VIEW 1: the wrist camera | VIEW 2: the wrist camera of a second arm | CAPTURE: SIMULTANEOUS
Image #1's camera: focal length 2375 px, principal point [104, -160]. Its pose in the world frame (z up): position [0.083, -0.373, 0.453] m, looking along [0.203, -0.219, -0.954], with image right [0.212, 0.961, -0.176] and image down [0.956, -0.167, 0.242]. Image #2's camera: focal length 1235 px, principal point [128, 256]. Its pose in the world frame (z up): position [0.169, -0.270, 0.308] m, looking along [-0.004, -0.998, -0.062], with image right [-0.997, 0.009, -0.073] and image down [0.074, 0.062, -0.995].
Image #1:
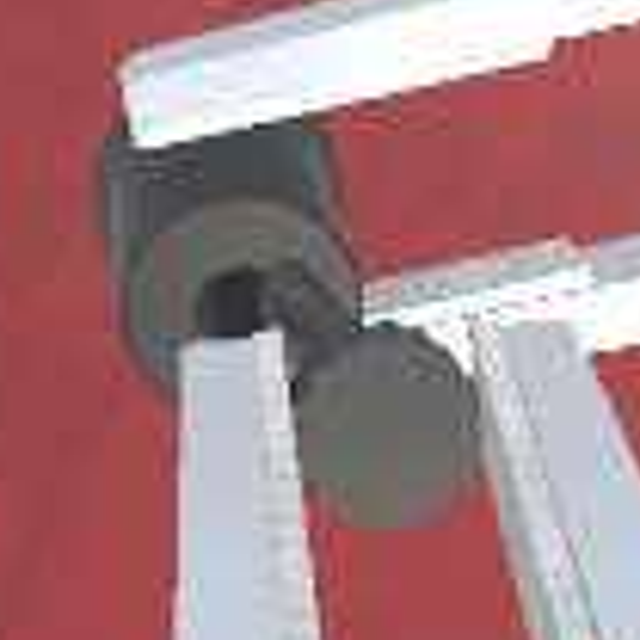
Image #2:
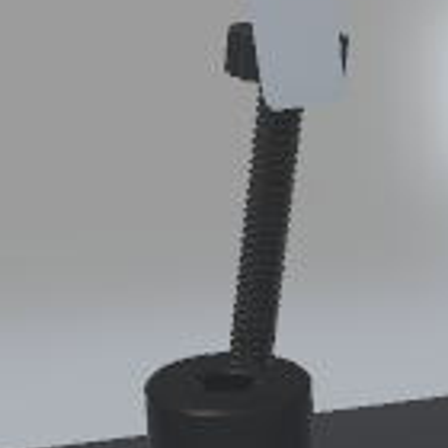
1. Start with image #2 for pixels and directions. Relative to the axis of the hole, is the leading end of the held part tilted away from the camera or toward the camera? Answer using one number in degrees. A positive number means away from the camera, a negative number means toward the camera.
5
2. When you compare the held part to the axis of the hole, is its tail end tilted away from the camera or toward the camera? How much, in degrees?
toward, 5 degrees
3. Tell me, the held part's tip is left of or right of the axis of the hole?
right
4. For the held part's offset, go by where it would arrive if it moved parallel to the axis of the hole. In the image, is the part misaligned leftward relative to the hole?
No
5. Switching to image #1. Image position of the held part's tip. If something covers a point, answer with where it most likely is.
[288, 289]
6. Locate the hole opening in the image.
[242, 311]
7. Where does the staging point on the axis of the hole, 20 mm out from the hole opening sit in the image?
[267, 425]
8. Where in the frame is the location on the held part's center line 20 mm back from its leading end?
[337, 359]
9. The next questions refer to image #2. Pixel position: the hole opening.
[227, 379]
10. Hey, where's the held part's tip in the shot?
[249, 367]
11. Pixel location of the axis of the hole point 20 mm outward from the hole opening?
[218, 208]
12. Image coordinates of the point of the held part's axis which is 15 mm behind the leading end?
[264, 239]
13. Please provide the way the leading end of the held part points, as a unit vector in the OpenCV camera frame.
[-0.07, 0.93, 0.35]
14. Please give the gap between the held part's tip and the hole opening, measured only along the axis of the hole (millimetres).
2.8 mm
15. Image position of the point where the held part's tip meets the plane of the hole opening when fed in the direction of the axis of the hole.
[250, 390]
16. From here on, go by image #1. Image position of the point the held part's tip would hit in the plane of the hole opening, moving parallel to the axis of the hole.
[284, 275]
